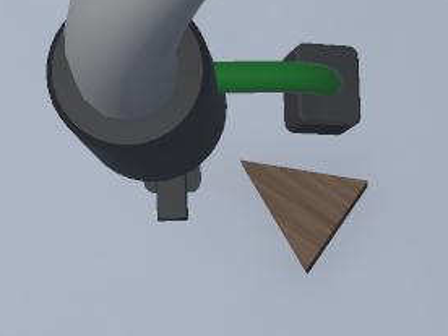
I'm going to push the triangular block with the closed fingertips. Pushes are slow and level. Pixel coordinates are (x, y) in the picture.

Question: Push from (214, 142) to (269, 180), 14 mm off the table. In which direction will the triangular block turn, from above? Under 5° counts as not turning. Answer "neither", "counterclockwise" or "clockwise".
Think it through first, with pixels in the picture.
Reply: In the picture, it goes mostly right.
The center of mass is at (305, 206).
The push's line passes through the center of mass.
Pushing right, through the center of mass, slides it with almost no turn.
Answer: neither
